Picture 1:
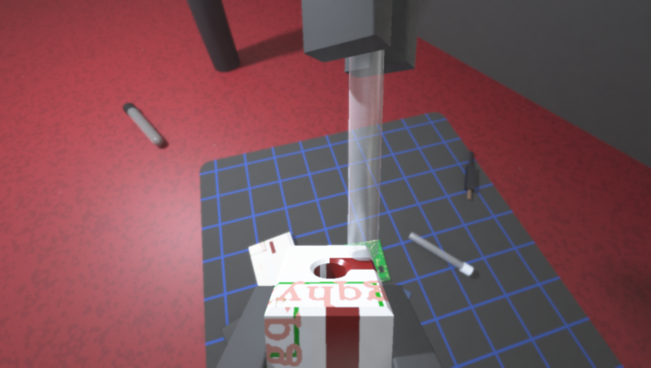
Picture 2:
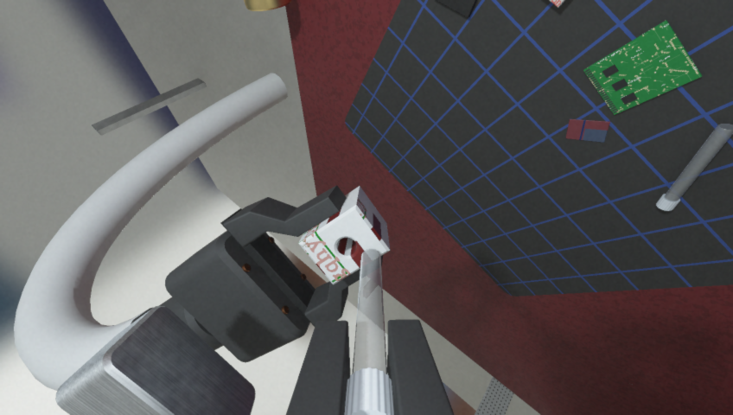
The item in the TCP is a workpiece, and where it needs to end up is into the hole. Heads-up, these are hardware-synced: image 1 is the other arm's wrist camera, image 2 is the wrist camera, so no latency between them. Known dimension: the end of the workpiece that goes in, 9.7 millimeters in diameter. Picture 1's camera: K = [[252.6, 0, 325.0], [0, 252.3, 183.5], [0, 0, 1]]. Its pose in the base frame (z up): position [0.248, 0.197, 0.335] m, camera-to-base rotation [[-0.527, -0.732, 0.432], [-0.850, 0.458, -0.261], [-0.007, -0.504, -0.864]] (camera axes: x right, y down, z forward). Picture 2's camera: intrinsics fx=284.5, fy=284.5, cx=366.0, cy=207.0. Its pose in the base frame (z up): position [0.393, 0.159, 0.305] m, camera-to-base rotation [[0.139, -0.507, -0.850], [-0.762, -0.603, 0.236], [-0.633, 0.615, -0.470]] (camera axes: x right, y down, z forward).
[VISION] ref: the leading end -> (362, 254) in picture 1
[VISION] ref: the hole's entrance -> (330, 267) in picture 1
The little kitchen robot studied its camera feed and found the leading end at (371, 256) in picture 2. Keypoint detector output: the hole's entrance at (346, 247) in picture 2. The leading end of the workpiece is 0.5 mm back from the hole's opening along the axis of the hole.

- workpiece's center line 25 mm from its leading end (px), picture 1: (364, 179)
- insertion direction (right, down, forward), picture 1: [0.01, 0.98, 0.18]
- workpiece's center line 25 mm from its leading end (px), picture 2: (370, 284)
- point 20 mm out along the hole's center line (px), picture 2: (342, 268)
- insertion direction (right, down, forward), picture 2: [0.02, -0.31, 0.95]
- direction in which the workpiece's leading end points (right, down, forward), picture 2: [0.02, -0.31, 0.95]
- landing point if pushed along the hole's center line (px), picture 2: (371, 255)
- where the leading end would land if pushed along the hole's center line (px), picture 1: (362, 256)
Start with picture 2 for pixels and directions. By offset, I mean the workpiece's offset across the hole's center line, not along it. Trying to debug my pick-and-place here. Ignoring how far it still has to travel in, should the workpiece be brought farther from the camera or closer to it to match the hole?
Closer
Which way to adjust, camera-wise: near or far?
Near.
